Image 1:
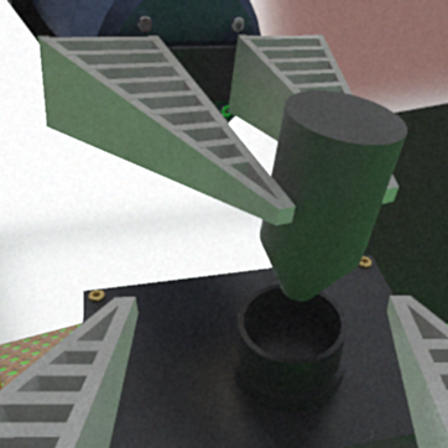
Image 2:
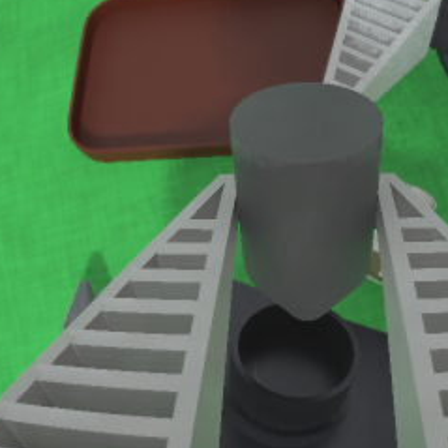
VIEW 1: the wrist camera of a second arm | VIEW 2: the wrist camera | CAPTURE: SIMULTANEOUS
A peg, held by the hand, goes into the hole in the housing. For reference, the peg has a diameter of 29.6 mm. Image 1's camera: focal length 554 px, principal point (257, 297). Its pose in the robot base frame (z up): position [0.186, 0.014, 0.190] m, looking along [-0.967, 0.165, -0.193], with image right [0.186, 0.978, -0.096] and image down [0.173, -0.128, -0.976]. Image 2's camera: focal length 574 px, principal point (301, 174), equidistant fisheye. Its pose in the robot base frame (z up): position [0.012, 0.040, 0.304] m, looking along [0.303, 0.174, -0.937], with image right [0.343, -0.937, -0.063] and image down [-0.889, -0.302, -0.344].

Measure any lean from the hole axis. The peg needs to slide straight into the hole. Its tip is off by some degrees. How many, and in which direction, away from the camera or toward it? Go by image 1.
5 degrees, toward the camera.
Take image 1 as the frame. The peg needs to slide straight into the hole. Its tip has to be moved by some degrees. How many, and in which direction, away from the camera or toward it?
5 degrees, away from the camera.
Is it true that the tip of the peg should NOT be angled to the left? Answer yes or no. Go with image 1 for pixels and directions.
yes
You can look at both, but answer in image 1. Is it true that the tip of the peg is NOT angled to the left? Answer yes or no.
no
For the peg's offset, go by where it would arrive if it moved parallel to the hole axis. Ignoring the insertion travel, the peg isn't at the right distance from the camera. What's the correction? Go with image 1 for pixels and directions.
Move it farther from the camera.
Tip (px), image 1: (298, 290)
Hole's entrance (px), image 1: (292, 320)
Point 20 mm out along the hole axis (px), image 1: (297, 275)
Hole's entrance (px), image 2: (296, 347)
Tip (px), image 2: (307, 305)
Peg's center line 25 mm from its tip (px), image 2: (307, 233)
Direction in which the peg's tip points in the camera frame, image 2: [0.01, 0.80, 0.60]
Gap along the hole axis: 15.8 mm
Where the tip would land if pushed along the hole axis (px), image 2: (298, 341)
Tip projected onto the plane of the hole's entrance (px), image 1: (294, 325)
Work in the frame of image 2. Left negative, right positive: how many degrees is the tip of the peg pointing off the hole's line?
9°
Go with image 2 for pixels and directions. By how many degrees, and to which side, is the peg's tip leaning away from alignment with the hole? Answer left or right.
9 degrees, right
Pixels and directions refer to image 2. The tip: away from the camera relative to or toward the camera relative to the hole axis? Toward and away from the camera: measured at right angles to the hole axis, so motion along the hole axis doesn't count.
Away
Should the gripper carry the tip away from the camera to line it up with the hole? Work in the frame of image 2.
No
